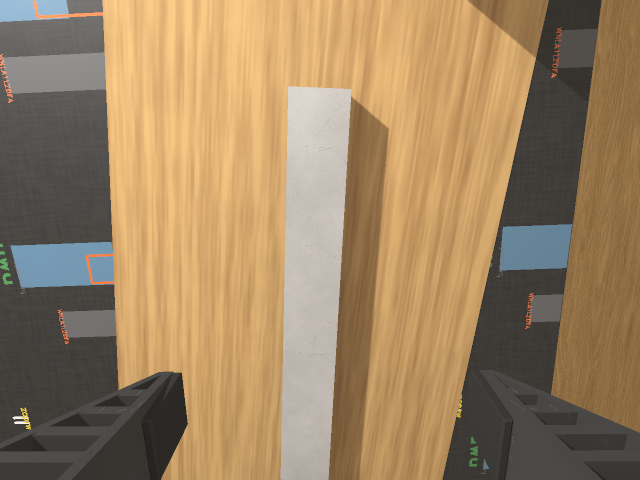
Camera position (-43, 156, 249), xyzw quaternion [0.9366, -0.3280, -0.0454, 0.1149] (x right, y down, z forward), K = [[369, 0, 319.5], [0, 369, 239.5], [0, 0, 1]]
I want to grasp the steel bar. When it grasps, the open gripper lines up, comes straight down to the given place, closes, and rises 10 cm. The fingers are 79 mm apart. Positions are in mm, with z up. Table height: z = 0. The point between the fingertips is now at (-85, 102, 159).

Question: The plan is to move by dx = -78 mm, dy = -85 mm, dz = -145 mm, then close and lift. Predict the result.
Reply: It swings in the fingers, since they grip too far from its center of mass.

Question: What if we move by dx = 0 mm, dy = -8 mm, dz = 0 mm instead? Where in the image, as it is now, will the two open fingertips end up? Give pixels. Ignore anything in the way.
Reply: (205, 417) and (483, 416)

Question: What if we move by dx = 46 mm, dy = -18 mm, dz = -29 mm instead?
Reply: (348, 308) and (578, 306)

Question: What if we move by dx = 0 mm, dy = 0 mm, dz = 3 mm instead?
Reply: (181, 404) and (471, 403)
